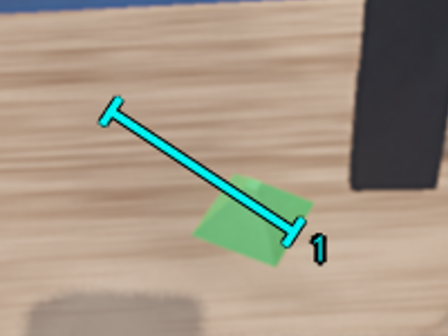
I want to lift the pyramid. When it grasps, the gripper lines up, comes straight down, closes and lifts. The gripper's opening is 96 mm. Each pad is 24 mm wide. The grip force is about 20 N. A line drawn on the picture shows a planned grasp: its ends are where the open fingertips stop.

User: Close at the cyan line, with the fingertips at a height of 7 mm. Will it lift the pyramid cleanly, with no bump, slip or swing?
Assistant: No
